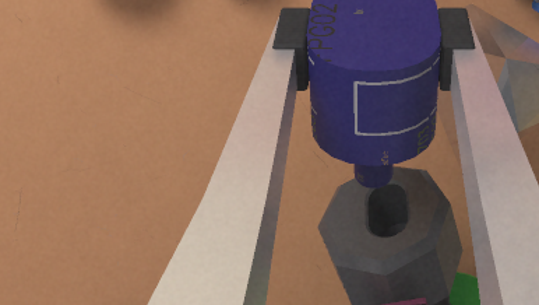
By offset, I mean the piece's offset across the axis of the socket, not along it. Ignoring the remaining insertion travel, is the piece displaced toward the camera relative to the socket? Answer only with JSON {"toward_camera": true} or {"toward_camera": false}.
{"toward_camera": true}
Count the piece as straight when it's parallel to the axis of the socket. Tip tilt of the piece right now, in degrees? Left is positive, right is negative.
+13.8°
